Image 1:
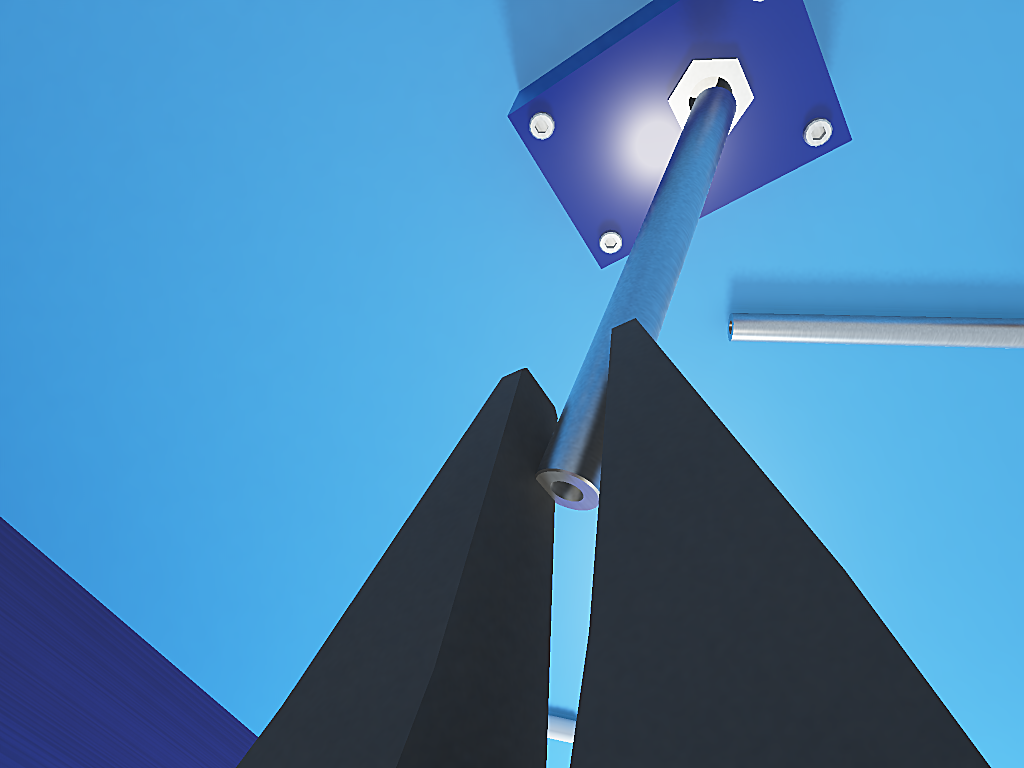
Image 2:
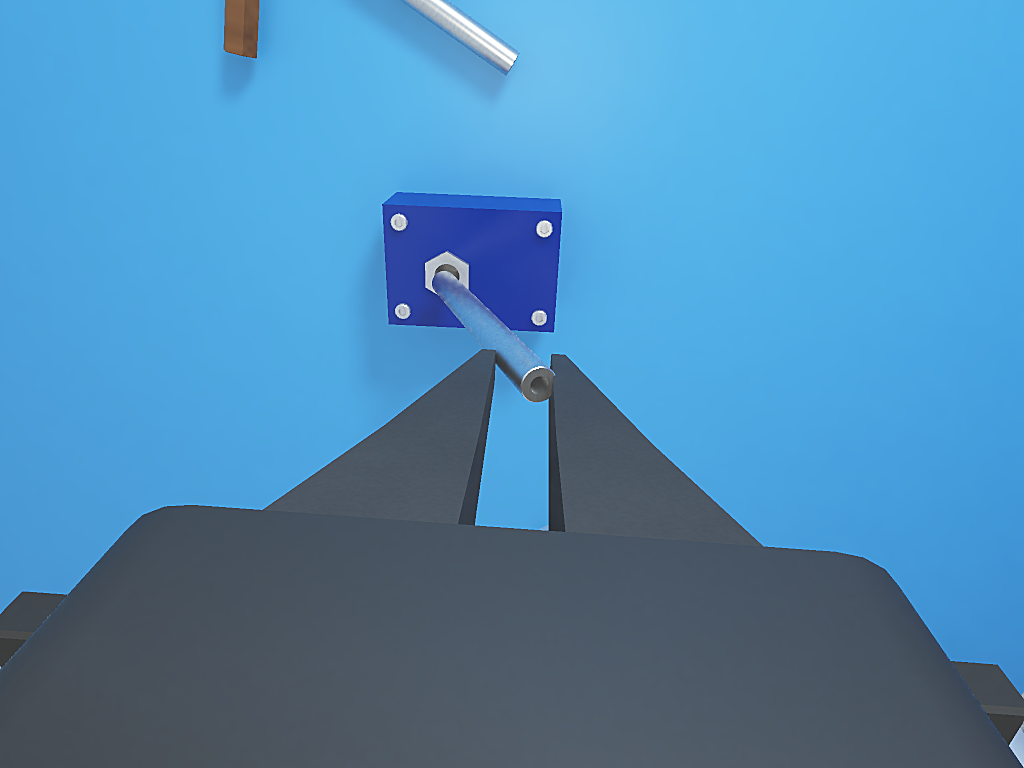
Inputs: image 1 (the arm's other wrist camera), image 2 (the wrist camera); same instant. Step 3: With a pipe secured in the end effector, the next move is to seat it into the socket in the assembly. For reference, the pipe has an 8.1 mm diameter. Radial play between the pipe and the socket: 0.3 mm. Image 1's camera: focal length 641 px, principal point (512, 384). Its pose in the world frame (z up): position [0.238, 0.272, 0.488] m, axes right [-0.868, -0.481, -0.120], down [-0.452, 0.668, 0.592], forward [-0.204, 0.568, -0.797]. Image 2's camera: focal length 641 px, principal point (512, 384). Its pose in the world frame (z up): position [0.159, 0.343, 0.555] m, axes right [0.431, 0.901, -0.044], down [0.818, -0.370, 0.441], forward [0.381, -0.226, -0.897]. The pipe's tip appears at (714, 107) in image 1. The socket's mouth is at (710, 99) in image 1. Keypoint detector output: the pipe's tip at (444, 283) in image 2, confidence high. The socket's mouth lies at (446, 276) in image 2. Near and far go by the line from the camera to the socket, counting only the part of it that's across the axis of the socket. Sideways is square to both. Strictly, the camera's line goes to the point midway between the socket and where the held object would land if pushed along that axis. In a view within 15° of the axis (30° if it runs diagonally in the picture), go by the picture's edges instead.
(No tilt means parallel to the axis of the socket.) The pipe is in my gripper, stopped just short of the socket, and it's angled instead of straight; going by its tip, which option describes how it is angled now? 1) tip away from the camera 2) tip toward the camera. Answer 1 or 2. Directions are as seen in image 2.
1
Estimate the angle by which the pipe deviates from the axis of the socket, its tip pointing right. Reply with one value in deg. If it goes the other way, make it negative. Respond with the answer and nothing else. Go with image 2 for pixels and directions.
-17
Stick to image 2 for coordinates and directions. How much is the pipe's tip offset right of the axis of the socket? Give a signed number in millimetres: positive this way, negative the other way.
0.1
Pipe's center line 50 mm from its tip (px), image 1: (652, 269)
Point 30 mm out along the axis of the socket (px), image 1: (733, 142)
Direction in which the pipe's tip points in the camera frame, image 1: [0.37, -0.73, 0.57]
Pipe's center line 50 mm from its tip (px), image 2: (485, 327)
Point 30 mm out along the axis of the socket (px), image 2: (433, 305)
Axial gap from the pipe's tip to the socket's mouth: 7.1 mm
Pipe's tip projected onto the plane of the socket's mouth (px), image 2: (446, 276)
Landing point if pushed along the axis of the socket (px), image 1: (710, 98)
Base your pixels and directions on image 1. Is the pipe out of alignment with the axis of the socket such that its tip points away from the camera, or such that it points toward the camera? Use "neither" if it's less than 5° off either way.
neither
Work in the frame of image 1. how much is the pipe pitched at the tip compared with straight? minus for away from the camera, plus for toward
+3°
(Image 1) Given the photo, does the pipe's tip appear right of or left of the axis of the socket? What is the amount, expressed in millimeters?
0.0 mm
